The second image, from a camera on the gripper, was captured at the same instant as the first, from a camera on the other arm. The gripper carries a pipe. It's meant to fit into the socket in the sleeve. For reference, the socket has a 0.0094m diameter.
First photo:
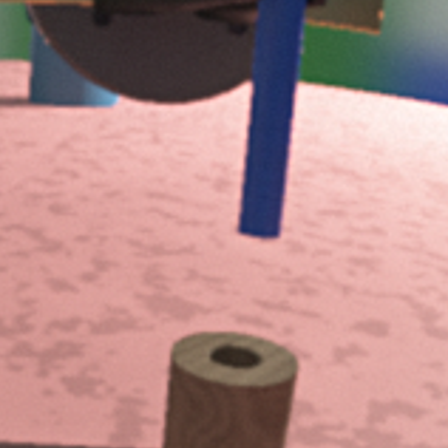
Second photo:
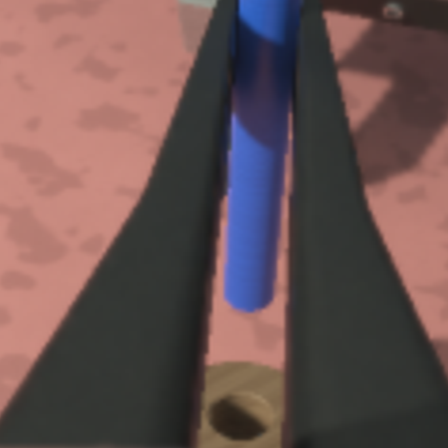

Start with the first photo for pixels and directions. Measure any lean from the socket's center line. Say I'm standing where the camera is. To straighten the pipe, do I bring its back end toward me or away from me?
Toward
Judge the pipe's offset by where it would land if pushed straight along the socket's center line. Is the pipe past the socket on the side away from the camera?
No
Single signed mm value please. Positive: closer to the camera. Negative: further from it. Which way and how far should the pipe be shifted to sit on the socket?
-4.3
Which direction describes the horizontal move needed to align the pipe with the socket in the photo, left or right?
Left
